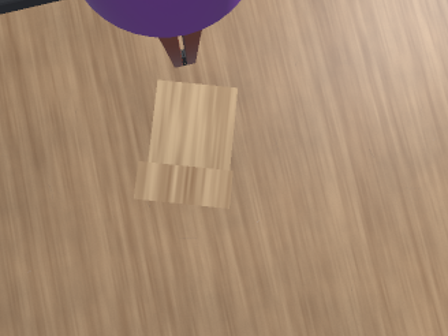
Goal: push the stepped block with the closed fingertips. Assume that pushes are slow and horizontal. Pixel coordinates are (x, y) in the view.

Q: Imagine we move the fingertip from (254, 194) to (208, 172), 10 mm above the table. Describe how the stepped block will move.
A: It slides along with almost no turn.
